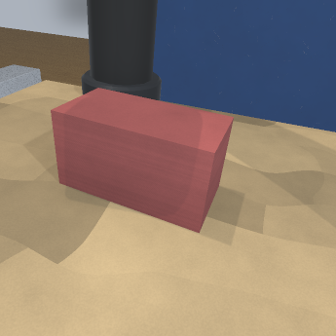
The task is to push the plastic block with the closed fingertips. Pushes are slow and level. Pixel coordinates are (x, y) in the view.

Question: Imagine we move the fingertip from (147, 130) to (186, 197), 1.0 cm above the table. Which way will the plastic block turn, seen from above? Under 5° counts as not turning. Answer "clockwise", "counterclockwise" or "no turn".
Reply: clockwise

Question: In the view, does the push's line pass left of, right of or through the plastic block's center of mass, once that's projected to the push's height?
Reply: Right of it

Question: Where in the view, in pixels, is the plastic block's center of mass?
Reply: (142, 151)

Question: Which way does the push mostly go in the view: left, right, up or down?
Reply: down
